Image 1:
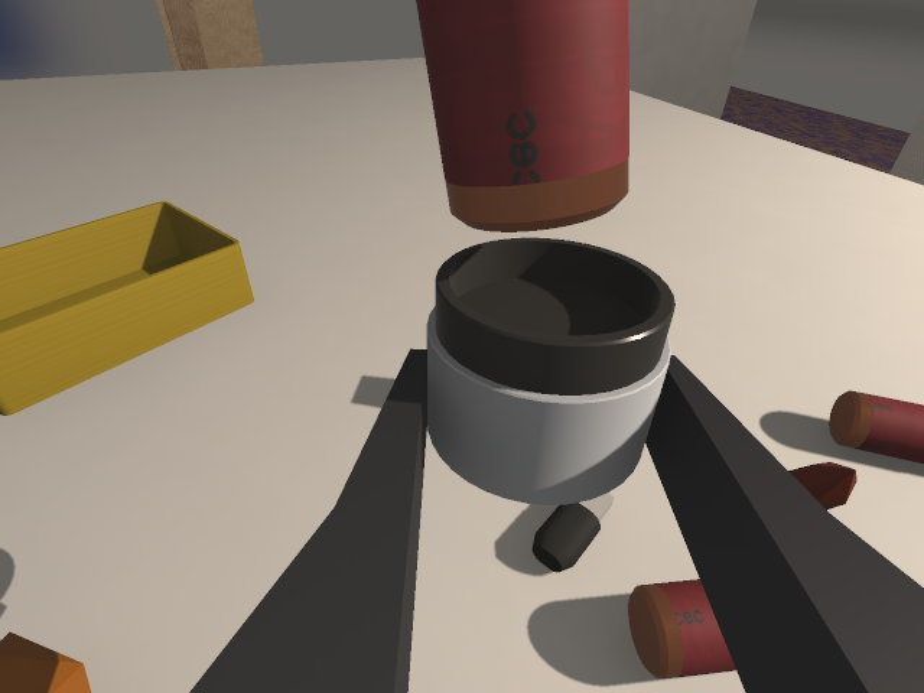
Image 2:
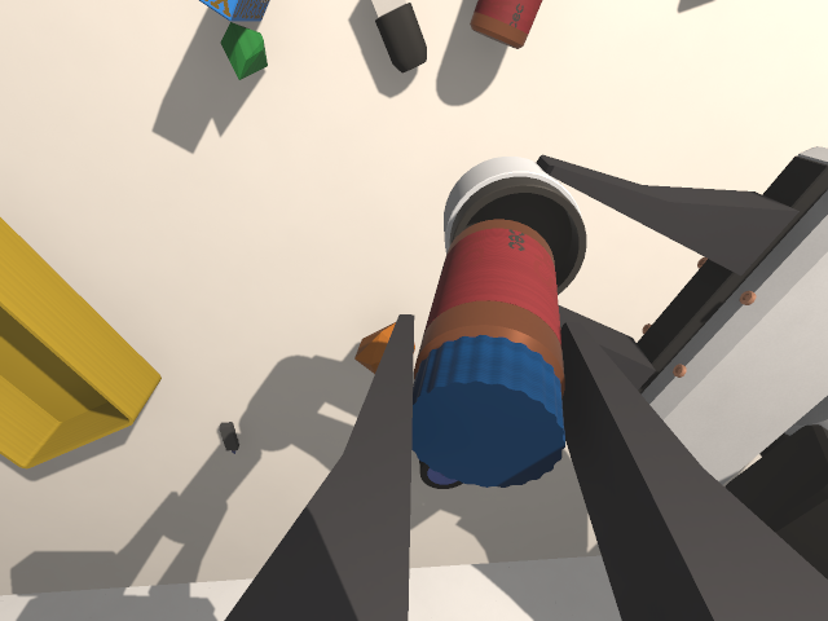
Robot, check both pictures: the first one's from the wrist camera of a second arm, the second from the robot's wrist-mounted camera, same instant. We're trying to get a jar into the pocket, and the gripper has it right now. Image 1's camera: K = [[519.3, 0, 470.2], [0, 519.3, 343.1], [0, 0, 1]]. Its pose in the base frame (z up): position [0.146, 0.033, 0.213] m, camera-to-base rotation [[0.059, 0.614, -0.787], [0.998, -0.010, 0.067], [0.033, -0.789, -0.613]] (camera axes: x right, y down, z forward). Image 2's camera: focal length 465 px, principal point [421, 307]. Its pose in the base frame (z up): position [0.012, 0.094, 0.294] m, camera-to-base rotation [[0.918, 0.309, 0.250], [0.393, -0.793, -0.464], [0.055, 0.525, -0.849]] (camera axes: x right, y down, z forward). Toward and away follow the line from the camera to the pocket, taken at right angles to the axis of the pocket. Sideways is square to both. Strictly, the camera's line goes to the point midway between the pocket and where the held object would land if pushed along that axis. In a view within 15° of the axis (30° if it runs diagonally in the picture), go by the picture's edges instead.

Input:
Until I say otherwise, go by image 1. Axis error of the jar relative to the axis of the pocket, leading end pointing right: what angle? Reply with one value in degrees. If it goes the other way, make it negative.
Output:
11
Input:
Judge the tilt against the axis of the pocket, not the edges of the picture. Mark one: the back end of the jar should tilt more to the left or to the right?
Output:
right
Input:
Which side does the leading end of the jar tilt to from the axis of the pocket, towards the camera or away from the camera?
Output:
towards
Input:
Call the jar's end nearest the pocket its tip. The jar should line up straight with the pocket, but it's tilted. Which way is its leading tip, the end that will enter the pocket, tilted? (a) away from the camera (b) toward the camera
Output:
b
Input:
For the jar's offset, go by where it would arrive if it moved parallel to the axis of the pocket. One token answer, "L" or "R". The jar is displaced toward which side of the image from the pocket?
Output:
L
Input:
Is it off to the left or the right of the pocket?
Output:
left
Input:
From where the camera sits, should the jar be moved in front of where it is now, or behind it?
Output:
in front
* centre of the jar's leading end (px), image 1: [538, 209]
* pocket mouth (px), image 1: [553, 280]
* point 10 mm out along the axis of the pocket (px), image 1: [560, 225]
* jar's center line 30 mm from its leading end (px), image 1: [521, 6]
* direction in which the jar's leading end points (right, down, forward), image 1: [0.14, 0.88, 0.46]
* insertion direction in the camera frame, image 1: [-0.04, 0.84, 0.54]
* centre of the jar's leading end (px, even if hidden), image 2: [498, 265]
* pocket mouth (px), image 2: [518, 252]
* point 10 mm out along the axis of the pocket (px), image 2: [523, 265]
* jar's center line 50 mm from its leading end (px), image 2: [486, 393]
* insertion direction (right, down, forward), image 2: [0.02, -0.48, 0.87]
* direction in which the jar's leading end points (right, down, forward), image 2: [0.18, -0.58, 0.79]
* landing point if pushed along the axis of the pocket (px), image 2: [494, 251]
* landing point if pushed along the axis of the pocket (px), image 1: [531, 264]
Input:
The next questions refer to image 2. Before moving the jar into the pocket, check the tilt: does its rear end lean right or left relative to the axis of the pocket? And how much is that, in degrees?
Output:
left, 11 degrees
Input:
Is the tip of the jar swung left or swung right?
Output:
It's swung right.
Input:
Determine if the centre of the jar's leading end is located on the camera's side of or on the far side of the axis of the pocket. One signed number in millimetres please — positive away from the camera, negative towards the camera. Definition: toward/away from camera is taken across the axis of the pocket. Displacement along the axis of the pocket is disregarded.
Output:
-3.0
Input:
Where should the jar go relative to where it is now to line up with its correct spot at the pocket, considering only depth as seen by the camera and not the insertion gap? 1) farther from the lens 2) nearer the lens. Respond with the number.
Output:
1
